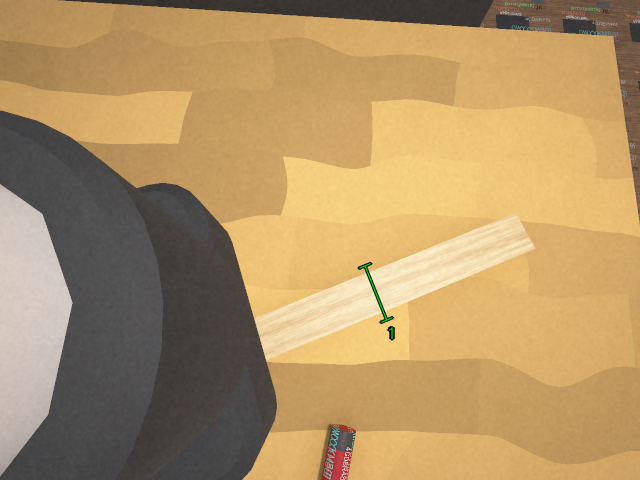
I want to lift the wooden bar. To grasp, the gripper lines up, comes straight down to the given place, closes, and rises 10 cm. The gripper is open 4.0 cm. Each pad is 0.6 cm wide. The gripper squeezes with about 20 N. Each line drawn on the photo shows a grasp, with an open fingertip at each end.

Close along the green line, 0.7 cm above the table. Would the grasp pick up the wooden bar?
Yes
